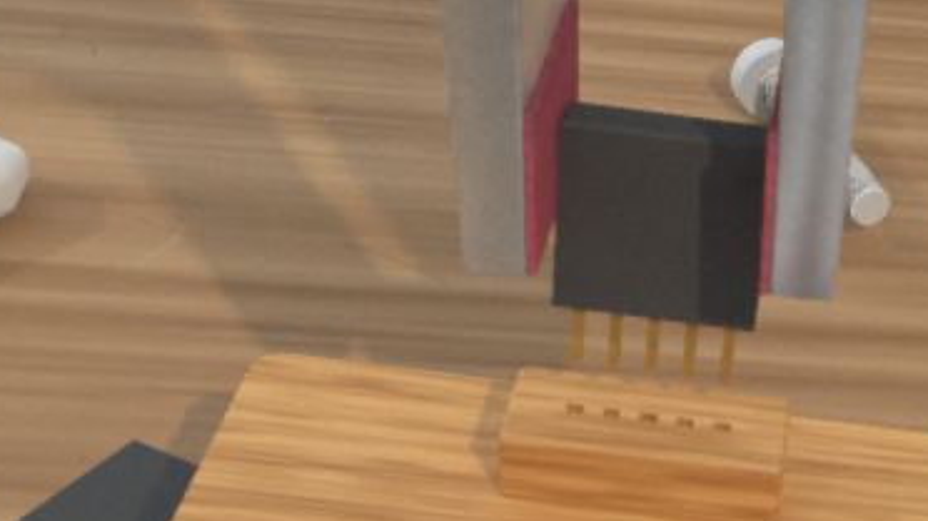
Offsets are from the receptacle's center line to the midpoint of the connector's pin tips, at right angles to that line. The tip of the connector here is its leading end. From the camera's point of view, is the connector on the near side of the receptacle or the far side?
The far side.

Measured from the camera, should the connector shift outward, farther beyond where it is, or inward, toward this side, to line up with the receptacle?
Inward
